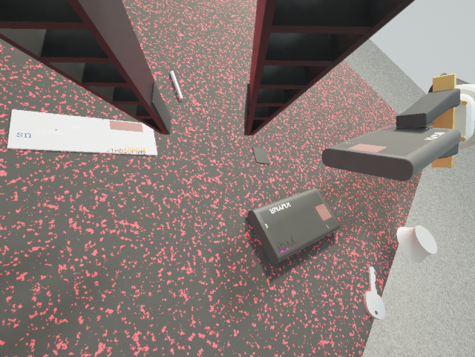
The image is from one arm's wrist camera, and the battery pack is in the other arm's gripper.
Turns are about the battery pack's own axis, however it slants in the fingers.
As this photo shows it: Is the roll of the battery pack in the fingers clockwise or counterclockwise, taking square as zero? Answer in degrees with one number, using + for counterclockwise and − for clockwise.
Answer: -8
